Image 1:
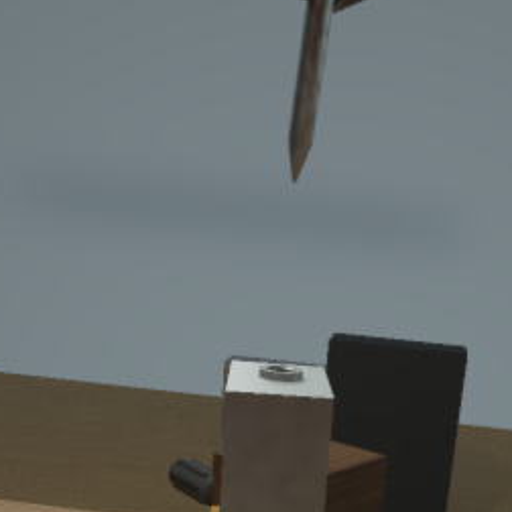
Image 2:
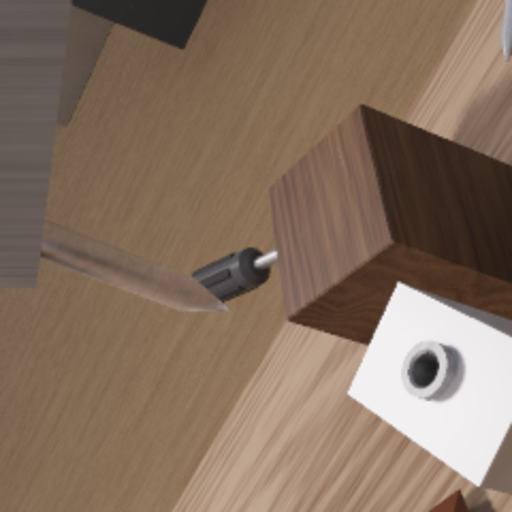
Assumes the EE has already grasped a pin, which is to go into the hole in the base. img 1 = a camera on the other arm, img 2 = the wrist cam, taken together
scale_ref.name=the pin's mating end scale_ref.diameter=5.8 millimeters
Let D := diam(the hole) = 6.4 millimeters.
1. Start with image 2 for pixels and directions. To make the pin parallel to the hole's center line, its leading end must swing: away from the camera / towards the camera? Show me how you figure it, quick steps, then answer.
If it were straight, the pin would be seen about 58° from end-on
It's seen about 54° from end-on
Its back end leans 58 - 54 = 4° towards the camera, so its leading end points away from the camera
So: towards
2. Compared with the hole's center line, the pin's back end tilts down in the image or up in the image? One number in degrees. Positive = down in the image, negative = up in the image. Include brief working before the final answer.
Leading end at (226, 309)
30 mm back along its center line: (75, 251)
If it were straight, that would be at (65, 261)
The difference has a component of 12.1 px up in the image
At about 6.52 px/mm, that's 12.1 / 6.52 = 1.9 mm
Its back end leans asin(1.9 / 30) = 4° that way, so its leading end points down in the image
So: -4
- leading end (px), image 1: (294, 182)
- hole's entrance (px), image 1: (280, 368)
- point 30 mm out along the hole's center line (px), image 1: (289, 241)
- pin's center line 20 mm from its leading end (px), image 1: (307, 87)
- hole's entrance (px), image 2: (423, 368)
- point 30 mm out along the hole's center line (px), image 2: (289, 328)
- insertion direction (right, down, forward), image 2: [0.90, 0.26, 0.35]
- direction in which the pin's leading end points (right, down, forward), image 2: [0.85, 0.31, 0.42]
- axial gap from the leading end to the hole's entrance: 42.9 mm
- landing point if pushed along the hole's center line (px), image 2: (423, 368)
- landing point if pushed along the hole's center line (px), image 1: (281, 368)
